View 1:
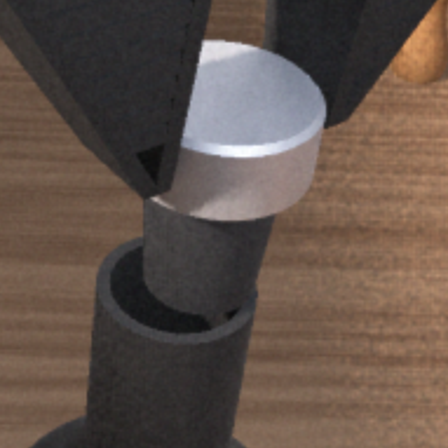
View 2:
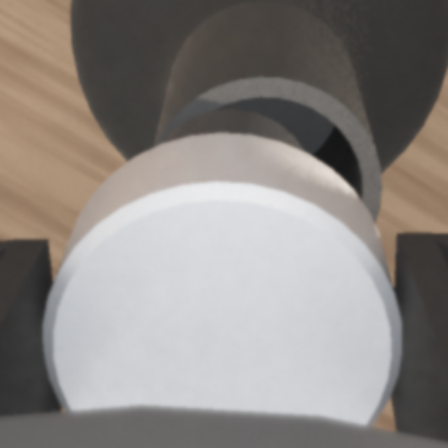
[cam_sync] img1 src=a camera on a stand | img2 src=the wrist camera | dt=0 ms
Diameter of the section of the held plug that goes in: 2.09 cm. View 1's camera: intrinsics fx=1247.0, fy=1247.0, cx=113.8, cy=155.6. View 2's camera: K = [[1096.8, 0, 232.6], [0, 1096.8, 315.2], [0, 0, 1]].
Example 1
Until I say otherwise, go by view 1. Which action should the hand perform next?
Move the held plug 3.3 mm left and 1.8 mm toward the camera. Then guide it straight in.
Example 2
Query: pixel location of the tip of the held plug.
(199, 275)
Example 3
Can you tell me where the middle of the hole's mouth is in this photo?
(176, 285)
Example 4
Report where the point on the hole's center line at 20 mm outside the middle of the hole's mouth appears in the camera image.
(189, 188)
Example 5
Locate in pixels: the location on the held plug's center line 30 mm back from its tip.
(221, 123)
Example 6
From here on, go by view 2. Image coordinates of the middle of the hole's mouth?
(264, 192)
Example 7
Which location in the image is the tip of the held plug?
(230, 189)
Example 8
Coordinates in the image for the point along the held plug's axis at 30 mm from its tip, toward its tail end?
(223, 321)
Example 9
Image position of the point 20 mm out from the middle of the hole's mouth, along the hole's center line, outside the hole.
(265, 272)
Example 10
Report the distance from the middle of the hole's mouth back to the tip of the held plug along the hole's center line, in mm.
1.2 mm
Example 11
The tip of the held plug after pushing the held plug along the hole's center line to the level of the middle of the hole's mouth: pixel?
(230, 185)
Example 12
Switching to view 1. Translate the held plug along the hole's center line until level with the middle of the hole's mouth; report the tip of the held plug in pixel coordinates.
(198, 281)
